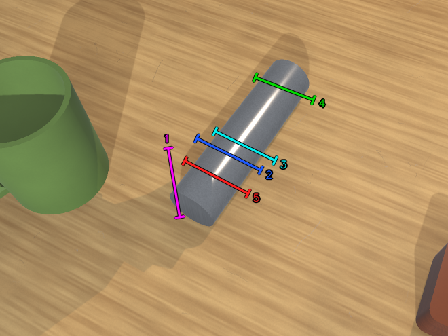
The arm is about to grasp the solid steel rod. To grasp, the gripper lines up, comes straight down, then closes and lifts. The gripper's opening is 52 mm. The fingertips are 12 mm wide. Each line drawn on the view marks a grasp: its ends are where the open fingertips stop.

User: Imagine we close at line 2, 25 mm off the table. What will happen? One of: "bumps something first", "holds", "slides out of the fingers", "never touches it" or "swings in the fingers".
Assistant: slides out of the fingers
